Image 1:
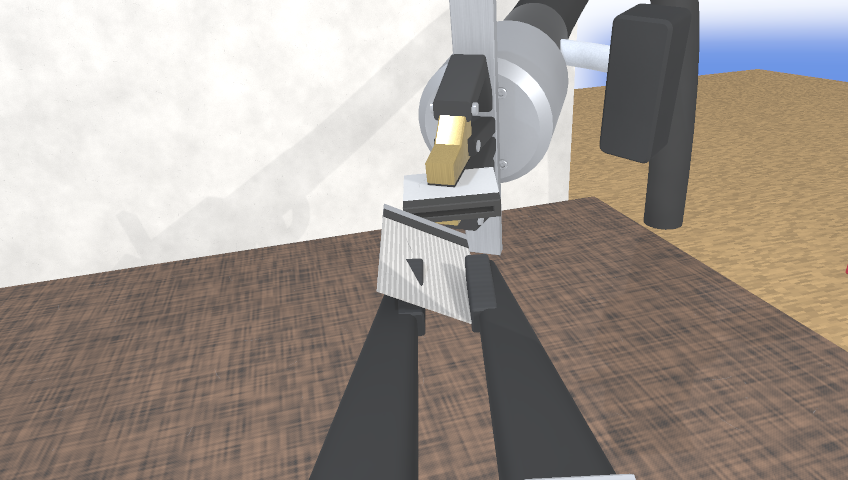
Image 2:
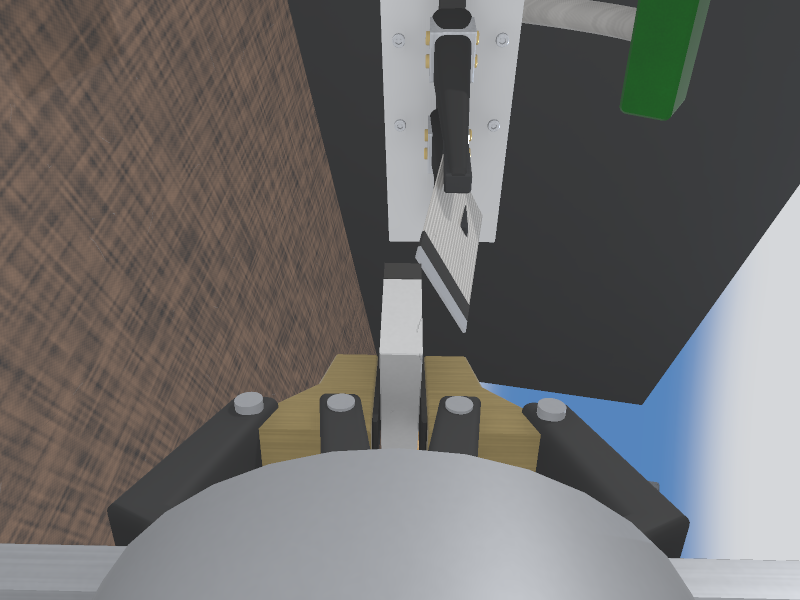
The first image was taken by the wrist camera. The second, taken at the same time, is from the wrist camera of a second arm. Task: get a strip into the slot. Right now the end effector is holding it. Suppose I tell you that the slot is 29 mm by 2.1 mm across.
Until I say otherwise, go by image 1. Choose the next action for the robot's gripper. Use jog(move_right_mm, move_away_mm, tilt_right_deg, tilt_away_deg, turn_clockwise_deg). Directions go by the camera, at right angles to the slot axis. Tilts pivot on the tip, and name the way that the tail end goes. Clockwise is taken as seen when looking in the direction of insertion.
jog(9.1, 9.6, -2, 10, -29)
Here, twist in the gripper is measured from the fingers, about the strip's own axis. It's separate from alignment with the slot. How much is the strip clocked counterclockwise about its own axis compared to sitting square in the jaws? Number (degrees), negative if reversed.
-27.4
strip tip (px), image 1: [425, 220]
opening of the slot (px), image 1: [452, 212]
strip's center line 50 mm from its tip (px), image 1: [433, 305]
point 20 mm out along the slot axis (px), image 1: [455, 246]
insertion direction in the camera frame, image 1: [-0.01, -0.58, 0.81]
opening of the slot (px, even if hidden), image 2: [401, 322]
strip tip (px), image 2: [441, 296]
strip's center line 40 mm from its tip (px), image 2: [460, 203]
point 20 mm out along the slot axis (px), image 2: [402, 264]
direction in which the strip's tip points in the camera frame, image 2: [-0.19, 0.70, -0.69]
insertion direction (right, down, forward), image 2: [-0.02, 0.68, -0.73]
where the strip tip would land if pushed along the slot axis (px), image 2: [444, 350]
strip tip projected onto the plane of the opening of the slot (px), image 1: [424, 190]
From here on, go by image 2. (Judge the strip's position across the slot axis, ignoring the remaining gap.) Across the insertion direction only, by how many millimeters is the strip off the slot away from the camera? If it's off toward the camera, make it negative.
+9 mm
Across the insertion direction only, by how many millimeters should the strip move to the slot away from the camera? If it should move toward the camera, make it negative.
-9 mm
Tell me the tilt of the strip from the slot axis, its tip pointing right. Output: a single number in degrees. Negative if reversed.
-10.1
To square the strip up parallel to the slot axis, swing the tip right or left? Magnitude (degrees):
right, 10.1°
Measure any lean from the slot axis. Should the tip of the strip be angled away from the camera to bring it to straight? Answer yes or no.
no
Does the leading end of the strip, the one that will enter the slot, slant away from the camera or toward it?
away
